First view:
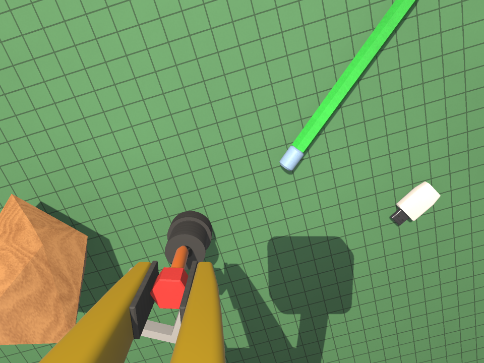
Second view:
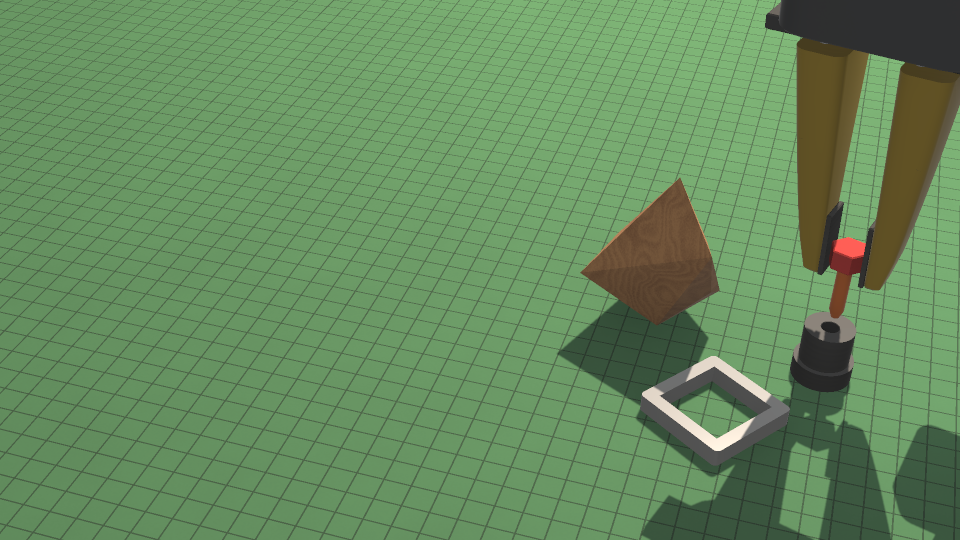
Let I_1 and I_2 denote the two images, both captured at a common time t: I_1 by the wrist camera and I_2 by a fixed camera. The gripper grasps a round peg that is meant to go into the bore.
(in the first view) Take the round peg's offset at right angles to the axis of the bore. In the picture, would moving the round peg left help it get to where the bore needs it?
No
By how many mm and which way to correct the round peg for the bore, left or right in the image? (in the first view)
1.3 mm right
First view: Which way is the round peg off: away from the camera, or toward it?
toward
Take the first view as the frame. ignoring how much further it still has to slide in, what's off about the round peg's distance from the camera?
it's too close
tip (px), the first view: [183, 248]
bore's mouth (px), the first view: [185, 252]
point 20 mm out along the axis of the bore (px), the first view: [178, 277]
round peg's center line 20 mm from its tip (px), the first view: [176, 273]
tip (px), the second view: [834, 316]
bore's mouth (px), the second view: [830, 327]
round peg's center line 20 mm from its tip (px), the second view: [844, 275]
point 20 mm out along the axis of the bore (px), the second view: [839, 286]
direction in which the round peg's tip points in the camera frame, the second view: [-0.03, 0.82, 0.57]
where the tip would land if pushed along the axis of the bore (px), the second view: [833, 322]
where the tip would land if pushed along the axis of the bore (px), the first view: [184, 245]
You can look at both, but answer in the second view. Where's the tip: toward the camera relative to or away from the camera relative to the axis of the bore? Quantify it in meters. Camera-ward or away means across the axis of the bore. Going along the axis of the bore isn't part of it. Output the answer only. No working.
away, 0.0038 m
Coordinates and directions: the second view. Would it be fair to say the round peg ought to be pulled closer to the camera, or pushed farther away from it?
pulled
